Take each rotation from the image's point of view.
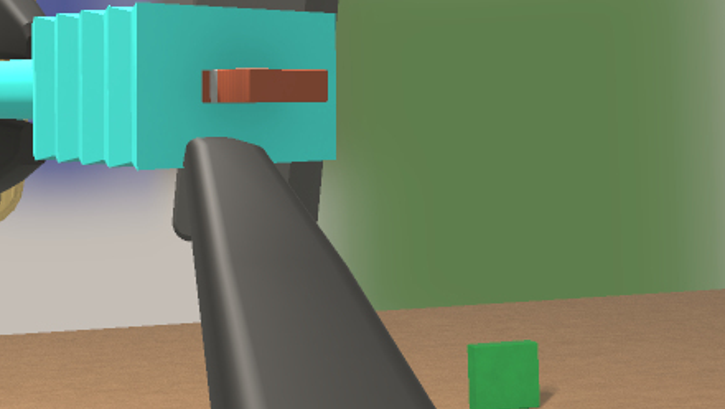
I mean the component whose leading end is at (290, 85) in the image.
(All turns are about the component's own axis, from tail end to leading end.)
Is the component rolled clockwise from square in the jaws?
No
